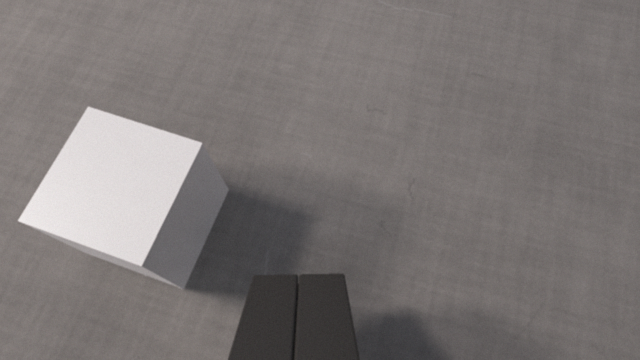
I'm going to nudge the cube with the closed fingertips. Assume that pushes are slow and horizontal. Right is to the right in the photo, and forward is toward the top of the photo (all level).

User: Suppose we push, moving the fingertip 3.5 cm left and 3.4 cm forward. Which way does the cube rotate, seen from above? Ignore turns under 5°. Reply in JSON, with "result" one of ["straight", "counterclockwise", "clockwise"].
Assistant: {"result": "counterclockwise"}
